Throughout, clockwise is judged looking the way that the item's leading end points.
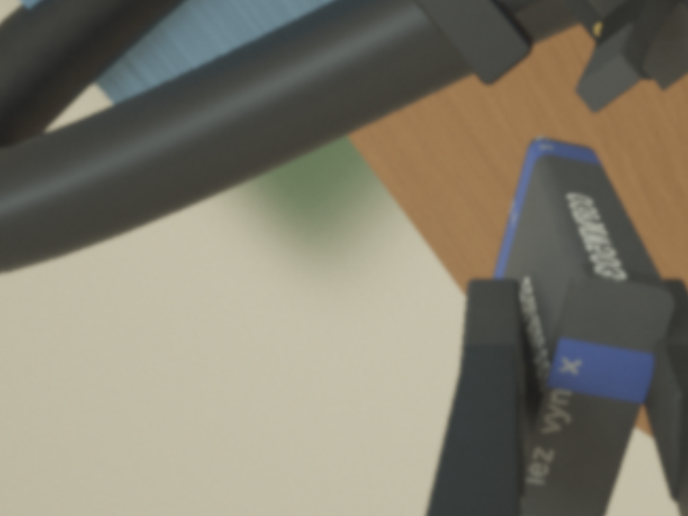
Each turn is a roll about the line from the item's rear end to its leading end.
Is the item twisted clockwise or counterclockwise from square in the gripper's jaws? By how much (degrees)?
clockwise, 14 degrees
